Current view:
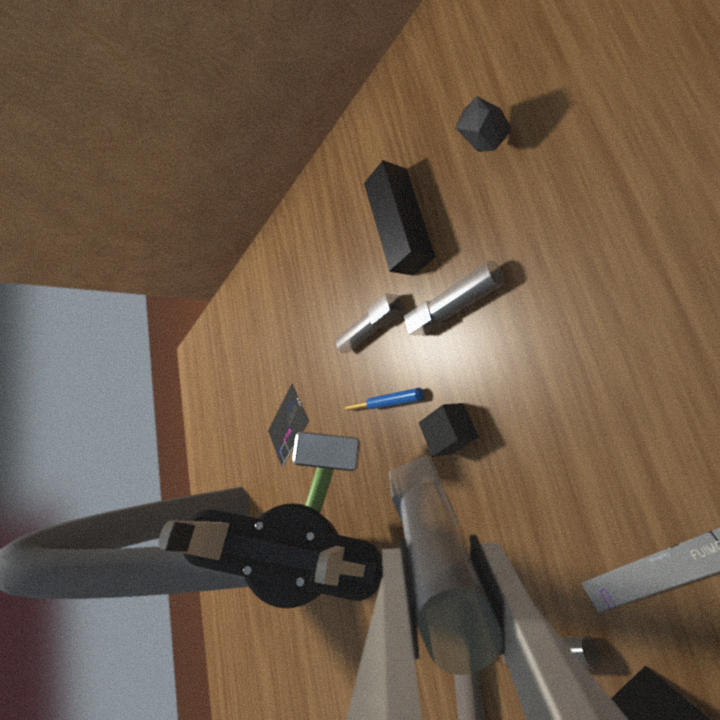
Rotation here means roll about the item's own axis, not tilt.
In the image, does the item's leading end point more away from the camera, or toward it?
Away
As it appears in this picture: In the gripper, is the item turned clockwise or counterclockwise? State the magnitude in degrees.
19.0° counterclockwise
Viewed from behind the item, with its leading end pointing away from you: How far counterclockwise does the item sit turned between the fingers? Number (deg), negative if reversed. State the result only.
19.0
